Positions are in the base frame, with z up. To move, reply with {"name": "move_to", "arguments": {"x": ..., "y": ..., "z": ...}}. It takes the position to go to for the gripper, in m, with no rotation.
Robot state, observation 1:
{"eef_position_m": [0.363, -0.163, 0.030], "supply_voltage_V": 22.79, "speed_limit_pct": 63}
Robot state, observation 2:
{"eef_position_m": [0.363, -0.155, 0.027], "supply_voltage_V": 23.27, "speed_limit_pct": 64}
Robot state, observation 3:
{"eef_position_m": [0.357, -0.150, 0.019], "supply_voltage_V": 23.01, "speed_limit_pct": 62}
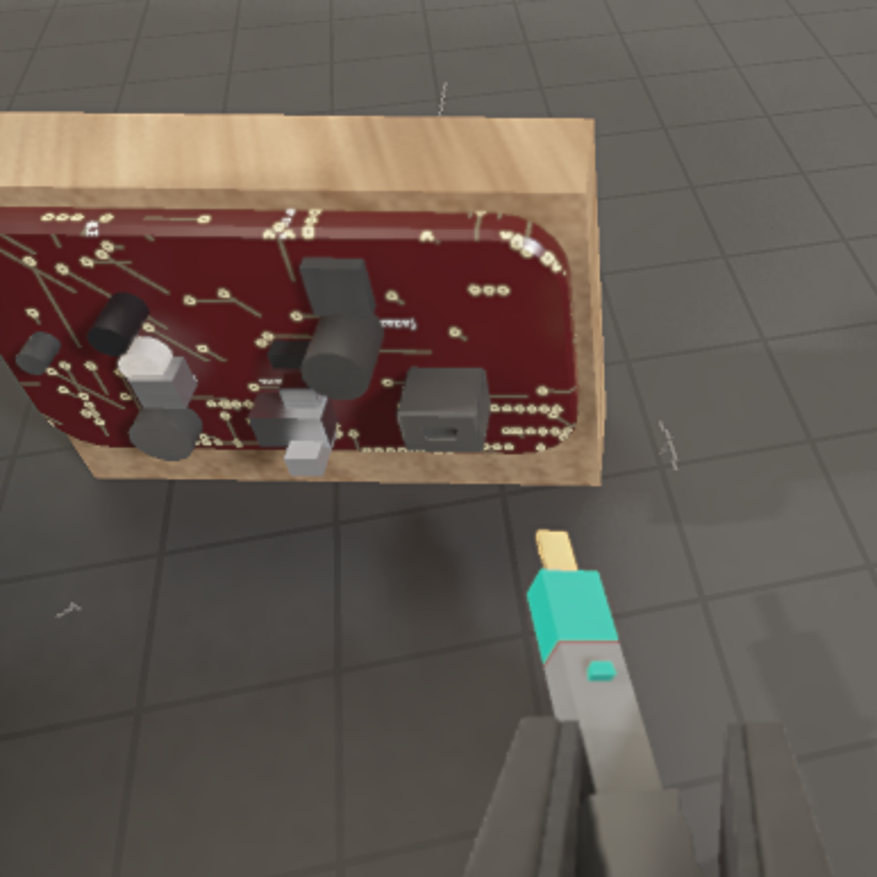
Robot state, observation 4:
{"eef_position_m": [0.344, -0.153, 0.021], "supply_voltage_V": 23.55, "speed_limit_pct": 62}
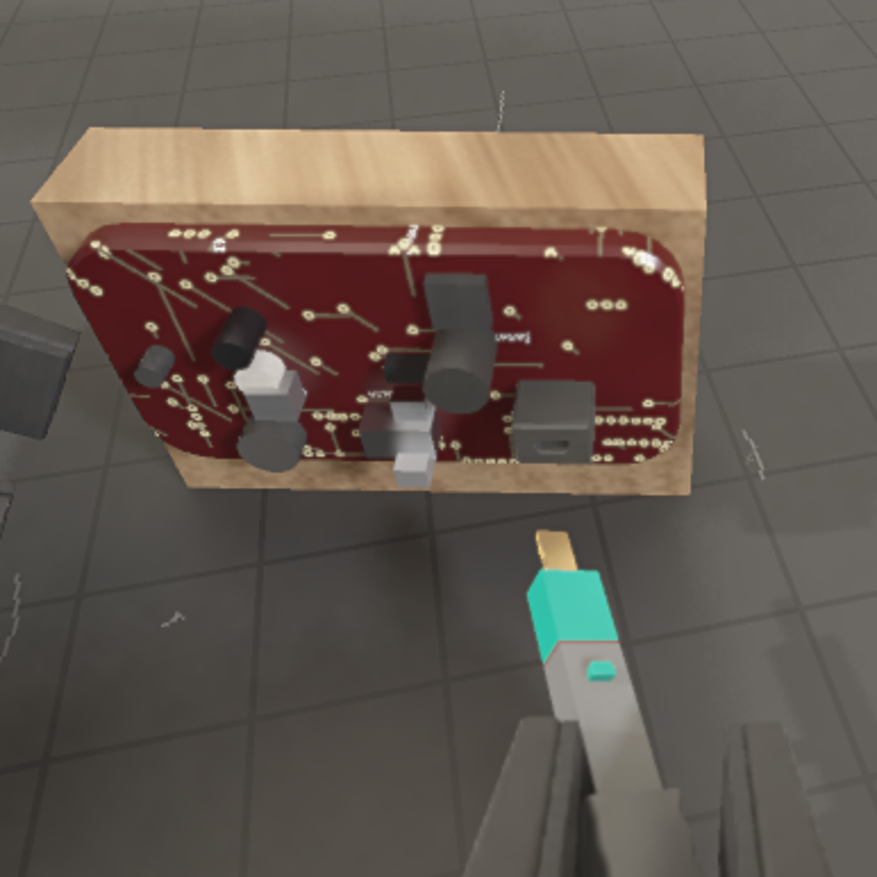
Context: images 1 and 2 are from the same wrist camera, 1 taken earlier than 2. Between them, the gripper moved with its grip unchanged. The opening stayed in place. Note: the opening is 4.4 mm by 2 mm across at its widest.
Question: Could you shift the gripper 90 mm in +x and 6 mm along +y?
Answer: {"name": "move_to", "arguments": {"x": 0.434, "y": -0.147, "z": 0.021}}

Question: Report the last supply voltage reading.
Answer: 23.55 V
